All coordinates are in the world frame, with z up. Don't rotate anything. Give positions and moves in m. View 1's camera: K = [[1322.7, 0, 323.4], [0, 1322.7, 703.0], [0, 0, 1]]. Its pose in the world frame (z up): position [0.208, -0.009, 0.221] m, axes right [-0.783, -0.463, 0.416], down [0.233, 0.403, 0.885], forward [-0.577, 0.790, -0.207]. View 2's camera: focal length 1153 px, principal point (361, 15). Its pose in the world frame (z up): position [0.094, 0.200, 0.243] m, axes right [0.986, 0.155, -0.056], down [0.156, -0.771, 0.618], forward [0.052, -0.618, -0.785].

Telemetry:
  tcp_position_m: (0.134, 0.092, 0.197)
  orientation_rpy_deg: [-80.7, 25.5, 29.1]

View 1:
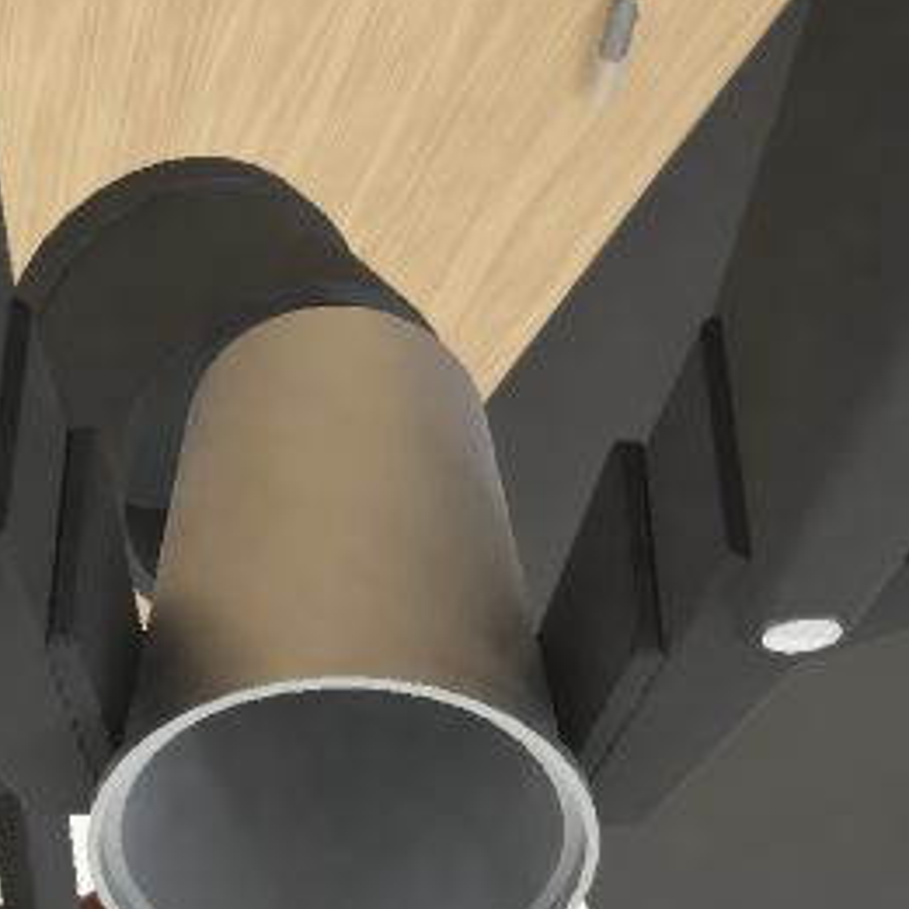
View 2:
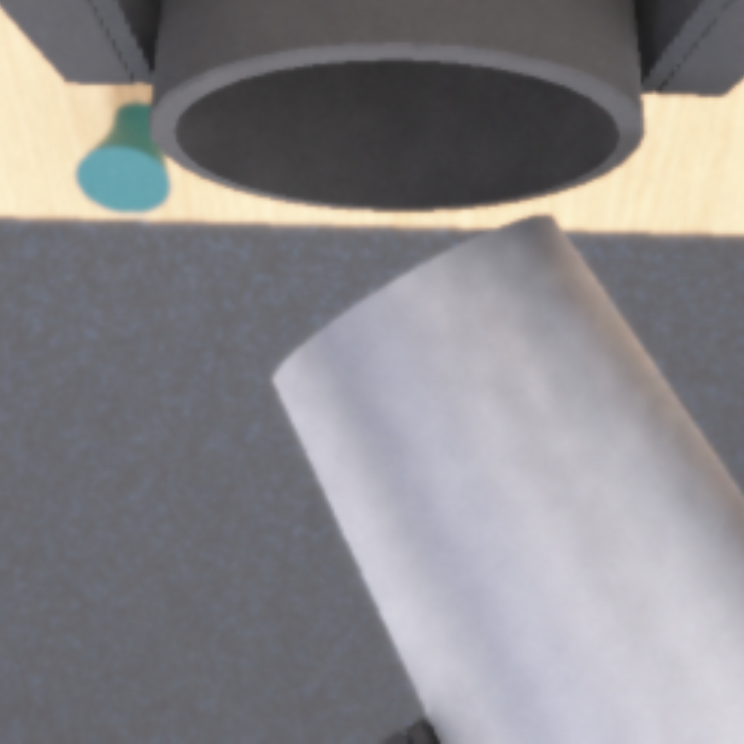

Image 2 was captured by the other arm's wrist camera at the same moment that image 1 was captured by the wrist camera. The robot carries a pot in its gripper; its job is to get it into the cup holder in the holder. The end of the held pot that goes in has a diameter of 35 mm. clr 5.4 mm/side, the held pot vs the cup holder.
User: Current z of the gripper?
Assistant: 0.197 m
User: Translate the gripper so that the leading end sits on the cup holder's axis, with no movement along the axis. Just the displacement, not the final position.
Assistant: (-0.004, 0.010, 0.006)
